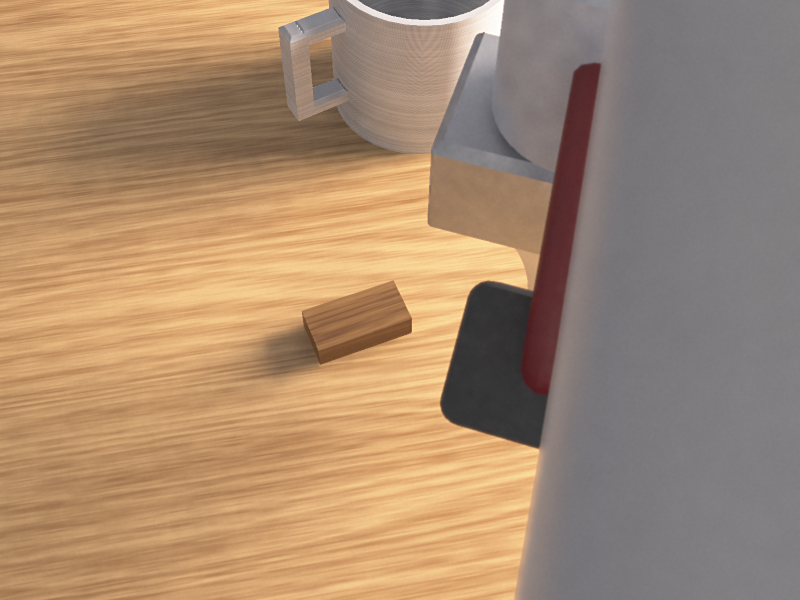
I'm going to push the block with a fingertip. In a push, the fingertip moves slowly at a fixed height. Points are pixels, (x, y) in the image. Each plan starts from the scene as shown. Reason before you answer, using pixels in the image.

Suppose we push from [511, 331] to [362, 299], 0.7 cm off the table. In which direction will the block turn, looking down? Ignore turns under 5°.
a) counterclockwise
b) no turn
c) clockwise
Center of mass: [357, 322]
Looking along the push, its line passes 1.2 cm right of the center of mass.
Pushing on the right turns it counterclockwise.
Answer: a

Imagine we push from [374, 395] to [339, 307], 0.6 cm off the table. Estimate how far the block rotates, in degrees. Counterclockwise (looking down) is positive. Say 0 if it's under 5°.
Center of mass: [357, 322]
Looking along the push, its line passes 0.5 cm left of the center of mass.
Pushing on the left turns it clockwise.
Answer: -43

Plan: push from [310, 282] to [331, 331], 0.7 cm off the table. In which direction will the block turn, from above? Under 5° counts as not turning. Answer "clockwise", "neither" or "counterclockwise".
Center of mass: [357, 322]
Looking along the push, its line passes 1.2 cm right of the center of mass.
Pushing on the right turns it counterclockwise.
Answer: counterclockwise

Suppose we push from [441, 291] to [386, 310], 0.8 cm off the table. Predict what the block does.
Center of mass: [357, 322]
The line of the push goes through the center of mass.
That leaves almost no lever to turn it.
Answer: It slides along with almost no turn.

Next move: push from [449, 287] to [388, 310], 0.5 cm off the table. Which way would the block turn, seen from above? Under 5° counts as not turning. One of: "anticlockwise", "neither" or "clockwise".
Center of mass: [357, 322]
The line of the push goes through the center of mass.
That leaves almost no lever to turn it.
Answer: neither
